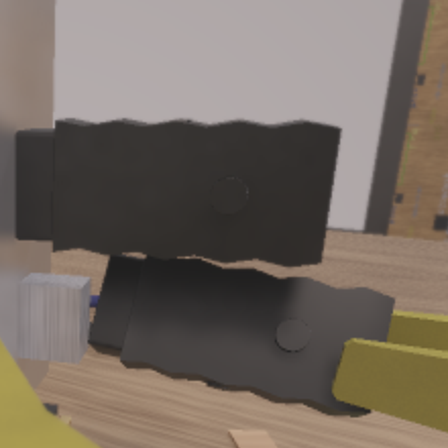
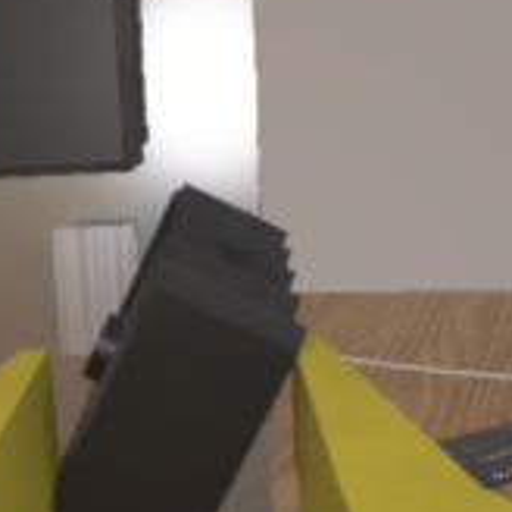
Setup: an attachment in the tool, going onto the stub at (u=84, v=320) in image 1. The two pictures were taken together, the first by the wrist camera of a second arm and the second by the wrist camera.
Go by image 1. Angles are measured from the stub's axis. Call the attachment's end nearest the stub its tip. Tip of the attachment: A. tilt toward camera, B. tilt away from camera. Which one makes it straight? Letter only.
A

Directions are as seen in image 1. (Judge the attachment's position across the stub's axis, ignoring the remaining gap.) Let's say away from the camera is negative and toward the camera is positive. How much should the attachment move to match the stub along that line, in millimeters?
+17.3 mm

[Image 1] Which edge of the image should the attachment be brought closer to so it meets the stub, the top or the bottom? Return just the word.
bottom

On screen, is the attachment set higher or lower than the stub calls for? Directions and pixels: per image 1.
higher

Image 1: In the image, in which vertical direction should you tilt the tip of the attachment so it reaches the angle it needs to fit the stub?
Down

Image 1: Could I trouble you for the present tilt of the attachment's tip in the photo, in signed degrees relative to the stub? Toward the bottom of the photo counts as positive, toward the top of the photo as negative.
-7°
